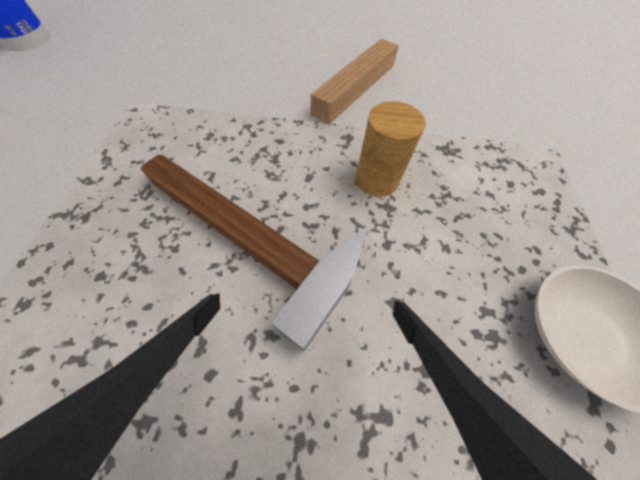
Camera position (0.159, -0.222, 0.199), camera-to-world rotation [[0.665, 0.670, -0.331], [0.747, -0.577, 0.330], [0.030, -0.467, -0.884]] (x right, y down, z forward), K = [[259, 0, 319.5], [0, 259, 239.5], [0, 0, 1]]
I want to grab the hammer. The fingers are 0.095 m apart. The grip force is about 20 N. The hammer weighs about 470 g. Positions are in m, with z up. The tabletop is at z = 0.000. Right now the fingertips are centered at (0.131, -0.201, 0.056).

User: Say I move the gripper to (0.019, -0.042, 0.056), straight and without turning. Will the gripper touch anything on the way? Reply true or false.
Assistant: true

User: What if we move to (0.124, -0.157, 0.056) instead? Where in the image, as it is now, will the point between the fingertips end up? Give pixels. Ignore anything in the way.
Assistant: (354, 248)

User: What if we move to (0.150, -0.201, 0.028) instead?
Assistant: (327, 338)
